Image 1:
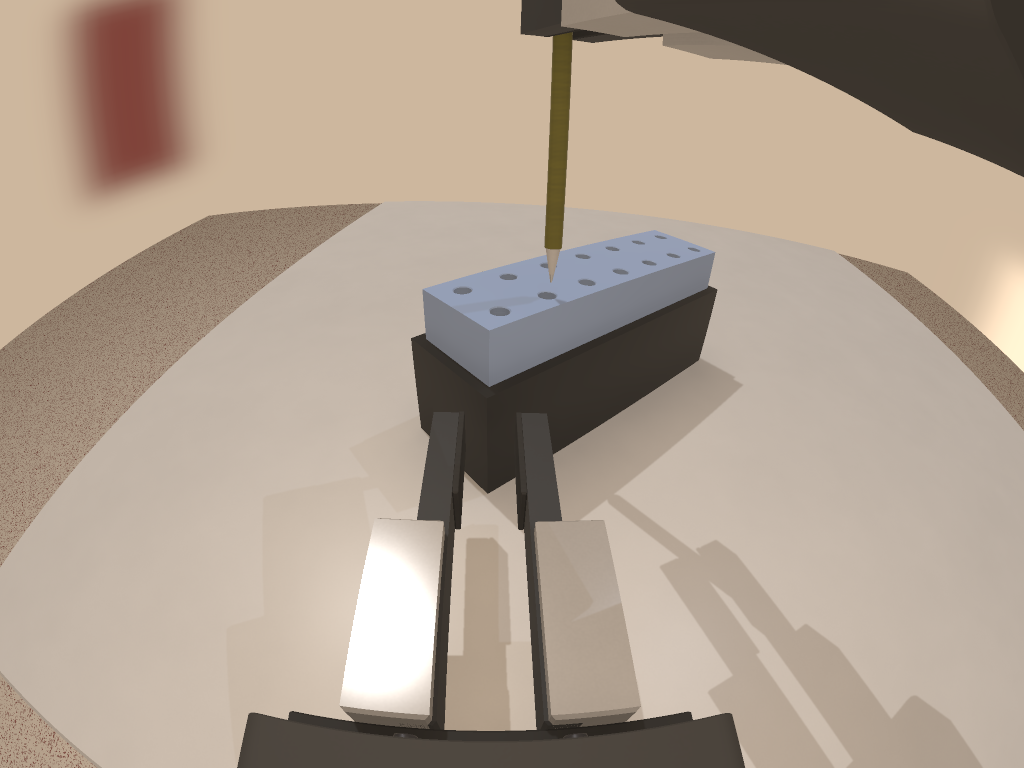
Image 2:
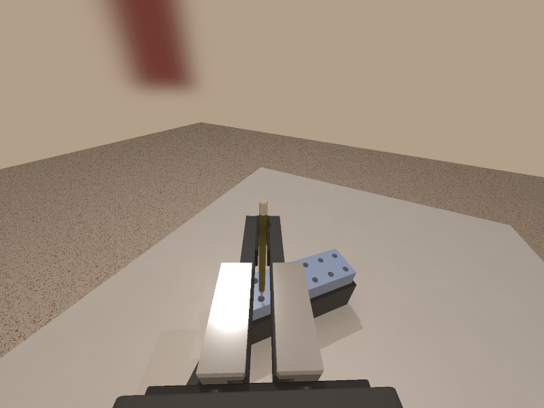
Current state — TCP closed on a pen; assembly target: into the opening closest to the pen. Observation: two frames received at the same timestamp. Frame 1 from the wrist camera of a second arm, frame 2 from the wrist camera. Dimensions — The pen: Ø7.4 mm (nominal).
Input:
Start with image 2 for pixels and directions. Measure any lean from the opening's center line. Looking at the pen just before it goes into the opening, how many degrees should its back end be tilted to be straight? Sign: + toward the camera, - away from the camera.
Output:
+2°
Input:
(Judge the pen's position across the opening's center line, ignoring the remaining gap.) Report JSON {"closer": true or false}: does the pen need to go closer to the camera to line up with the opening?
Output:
{"closer": false}
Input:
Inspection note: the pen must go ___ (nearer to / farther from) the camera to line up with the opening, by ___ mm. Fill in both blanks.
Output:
Farther from, 1.6 mm
